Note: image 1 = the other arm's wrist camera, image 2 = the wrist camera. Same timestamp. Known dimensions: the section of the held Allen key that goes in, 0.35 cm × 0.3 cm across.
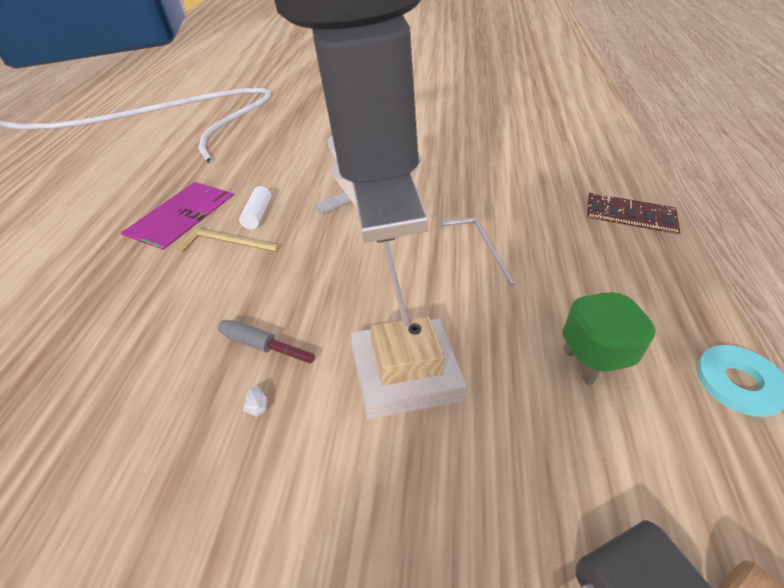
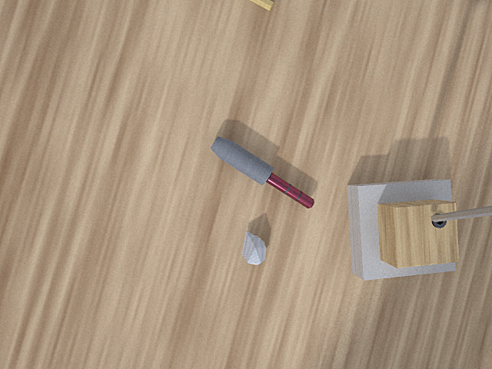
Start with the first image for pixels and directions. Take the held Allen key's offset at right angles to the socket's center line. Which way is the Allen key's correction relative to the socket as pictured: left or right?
Right
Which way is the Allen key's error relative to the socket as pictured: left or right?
Left
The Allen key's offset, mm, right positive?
-5 mm
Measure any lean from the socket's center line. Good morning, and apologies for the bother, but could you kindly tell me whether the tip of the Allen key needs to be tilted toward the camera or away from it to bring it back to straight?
Away
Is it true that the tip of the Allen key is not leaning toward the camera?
No
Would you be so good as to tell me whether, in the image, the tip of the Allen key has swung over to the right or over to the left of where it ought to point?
It has swung 14° over to the right.
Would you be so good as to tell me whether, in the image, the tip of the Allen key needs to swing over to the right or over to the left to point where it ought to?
It needs to swing 14° over to the left.
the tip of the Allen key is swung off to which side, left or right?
right
